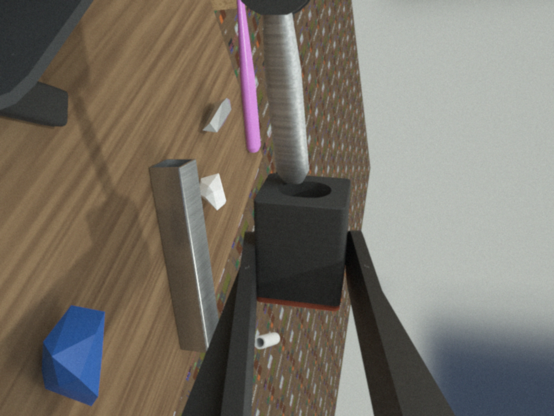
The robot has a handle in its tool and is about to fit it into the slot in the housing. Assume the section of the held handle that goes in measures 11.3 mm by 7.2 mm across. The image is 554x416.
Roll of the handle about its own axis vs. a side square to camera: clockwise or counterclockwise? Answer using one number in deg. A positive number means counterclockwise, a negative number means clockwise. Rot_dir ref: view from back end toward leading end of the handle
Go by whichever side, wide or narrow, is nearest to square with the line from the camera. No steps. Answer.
-28
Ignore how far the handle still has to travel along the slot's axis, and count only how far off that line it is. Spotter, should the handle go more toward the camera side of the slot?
Yes
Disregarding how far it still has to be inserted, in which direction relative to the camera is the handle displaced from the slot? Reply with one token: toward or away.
away
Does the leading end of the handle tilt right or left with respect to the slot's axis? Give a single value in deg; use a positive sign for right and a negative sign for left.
+6
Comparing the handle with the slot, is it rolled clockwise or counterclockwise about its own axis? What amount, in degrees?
clockwise, 16°
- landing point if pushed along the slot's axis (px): (293, 183)
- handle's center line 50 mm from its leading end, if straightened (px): (296, 20)
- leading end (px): (293, 180)
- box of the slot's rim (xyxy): [278, 180, 331, 198]
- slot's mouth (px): (304, 189)
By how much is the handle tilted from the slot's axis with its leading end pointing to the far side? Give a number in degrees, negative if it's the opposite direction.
+6
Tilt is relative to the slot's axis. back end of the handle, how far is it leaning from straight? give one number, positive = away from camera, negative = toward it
-6°
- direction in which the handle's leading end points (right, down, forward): [0.10, 0.85, 0.52]
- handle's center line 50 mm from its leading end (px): (278, 23)
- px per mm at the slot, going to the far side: 1.2
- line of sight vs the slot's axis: 67°
